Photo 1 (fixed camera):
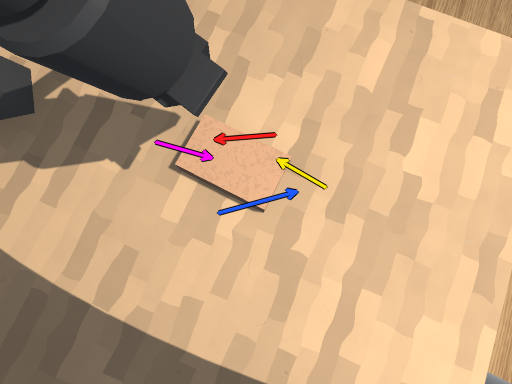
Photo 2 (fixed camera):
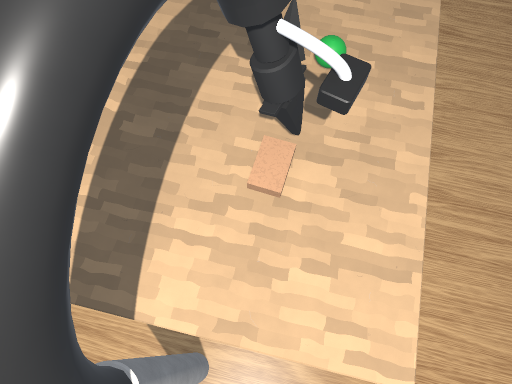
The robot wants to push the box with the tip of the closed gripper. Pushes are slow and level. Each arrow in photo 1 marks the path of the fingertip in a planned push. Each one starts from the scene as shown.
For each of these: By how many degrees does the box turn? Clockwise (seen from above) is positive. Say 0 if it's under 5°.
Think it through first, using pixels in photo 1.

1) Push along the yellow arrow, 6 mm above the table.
Center of mass: [234, 163]
Path: [325, 187] to [278, 160]
Looking along the push, its line passes 26 mm right of the center of mass.
Pushing on the right turns it counterclockwise.
Answer: -6

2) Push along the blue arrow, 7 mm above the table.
Center of mass: [234, 163]
Path: [219, 212] to [296, 191]
Looking along the push, its line passes 41 mm right of the center of mass.
Pushing on the right turns it counterclockwise.
Answer: -24

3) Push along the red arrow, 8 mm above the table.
Center of mass: [234, 163]
Path: [274, 134] to [215, 139]
Looking along the push, its line passes 26 mm right of the center of mass.
Pushing on the right turns it counterclockwise.
Answer: -18
